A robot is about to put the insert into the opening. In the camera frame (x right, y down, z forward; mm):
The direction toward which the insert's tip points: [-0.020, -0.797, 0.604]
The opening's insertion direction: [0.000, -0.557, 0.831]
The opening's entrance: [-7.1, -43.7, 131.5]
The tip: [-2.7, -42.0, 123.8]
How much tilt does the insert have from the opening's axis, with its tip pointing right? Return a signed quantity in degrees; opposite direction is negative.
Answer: -1
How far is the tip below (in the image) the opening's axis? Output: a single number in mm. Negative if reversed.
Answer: -2.9
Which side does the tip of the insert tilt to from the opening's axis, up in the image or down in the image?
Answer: Up
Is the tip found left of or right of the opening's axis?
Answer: Right
